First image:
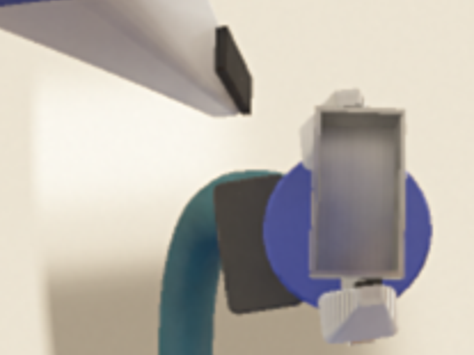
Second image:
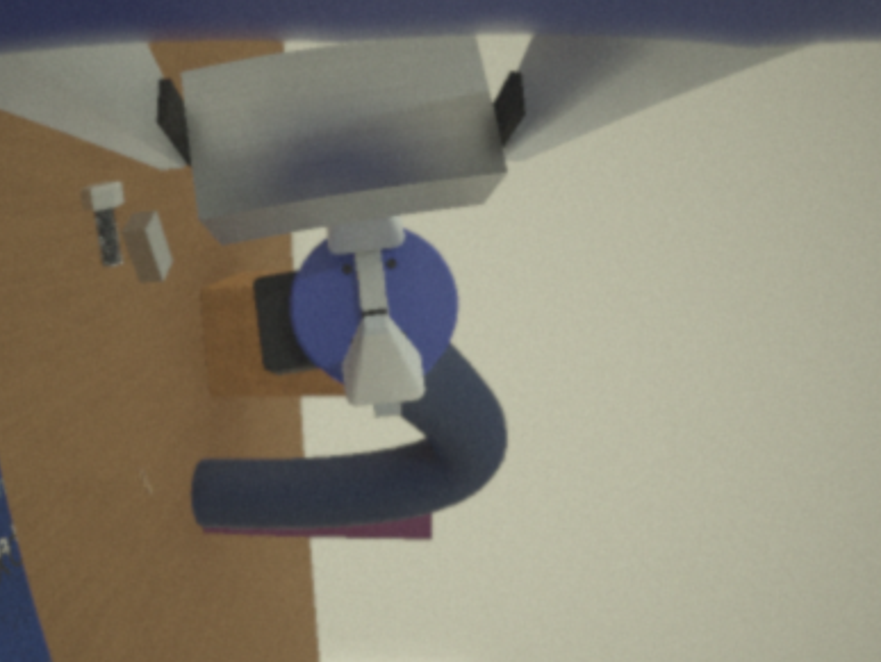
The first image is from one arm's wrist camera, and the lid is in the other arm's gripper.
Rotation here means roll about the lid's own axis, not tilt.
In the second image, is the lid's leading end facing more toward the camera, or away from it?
away
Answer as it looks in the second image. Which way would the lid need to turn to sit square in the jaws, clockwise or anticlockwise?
clockwise
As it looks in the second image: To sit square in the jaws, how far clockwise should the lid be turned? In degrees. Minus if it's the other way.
8
